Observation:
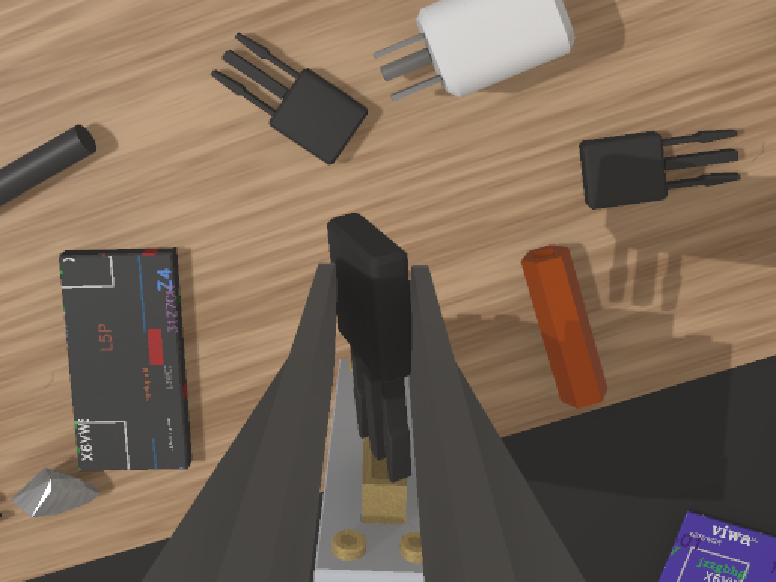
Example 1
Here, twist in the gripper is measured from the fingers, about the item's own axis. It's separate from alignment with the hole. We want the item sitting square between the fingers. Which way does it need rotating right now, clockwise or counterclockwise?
It needs rotating clockwise, by 25.2°.

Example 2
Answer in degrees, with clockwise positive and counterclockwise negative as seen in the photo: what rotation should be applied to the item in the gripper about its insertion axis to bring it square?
+25.2°

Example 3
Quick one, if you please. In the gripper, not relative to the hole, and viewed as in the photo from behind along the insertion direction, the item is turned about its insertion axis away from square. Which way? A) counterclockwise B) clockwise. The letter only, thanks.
A

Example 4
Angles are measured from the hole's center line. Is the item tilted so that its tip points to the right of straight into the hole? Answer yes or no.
yes

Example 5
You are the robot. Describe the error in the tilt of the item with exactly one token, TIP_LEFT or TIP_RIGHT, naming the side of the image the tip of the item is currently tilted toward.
TIP_RIGHT

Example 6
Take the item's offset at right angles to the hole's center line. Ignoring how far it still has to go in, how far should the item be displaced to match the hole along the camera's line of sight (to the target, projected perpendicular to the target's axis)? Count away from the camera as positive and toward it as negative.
+3.7 mm

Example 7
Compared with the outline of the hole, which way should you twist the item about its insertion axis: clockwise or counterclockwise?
Twist it clockwise.

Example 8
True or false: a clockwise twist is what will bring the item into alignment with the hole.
True

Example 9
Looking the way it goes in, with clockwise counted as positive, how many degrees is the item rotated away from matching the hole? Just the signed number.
-24.7

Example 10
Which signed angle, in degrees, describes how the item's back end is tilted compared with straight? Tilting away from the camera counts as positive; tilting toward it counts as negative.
-9.5°
